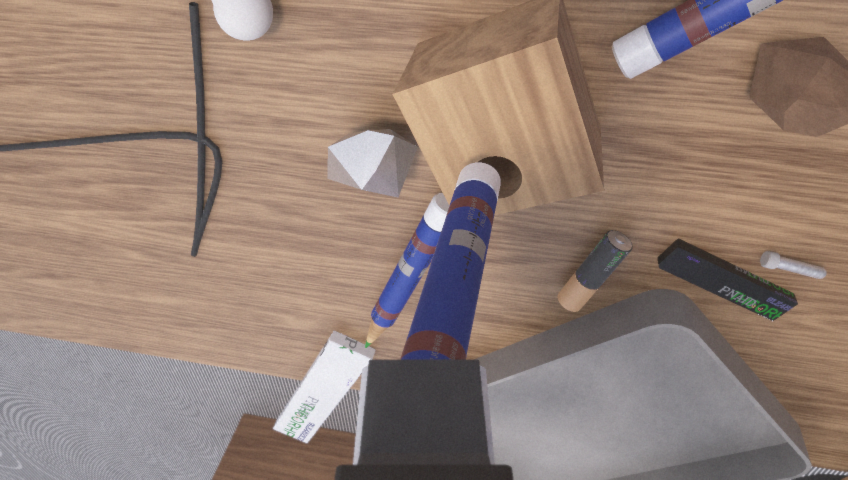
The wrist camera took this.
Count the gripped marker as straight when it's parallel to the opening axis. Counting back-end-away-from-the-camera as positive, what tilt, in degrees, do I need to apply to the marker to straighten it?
6 degrees

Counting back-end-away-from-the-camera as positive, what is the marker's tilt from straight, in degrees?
-6 degrees

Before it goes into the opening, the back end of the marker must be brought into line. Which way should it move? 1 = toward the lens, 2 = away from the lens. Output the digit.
2

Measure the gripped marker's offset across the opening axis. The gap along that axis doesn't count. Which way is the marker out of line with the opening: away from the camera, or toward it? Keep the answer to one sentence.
It is out of line toward the camera.

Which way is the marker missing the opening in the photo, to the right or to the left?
It's missing it to the left.

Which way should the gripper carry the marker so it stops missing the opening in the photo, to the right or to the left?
It should carry it to the right.

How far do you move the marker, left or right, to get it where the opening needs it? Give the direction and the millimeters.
6 mm right
